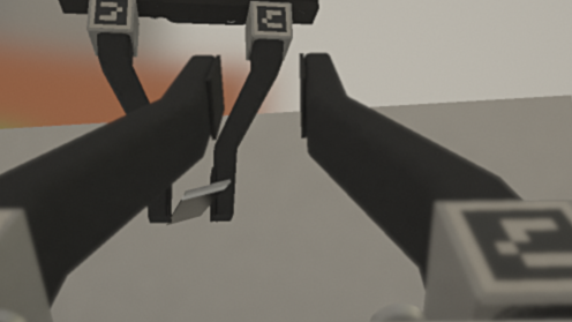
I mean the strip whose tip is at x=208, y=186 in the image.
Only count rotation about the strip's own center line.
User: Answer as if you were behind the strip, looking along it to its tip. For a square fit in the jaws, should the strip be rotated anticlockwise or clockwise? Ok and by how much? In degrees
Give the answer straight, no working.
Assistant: 16 deg anticlockwise
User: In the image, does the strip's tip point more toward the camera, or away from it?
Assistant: toward
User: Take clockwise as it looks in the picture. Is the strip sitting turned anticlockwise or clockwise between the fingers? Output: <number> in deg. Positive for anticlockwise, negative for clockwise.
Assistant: 16
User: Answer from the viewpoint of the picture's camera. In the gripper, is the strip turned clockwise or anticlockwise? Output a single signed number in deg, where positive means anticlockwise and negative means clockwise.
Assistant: 16
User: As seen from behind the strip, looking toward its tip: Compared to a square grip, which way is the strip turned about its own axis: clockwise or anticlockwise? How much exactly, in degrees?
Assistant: 16 deg clockwise
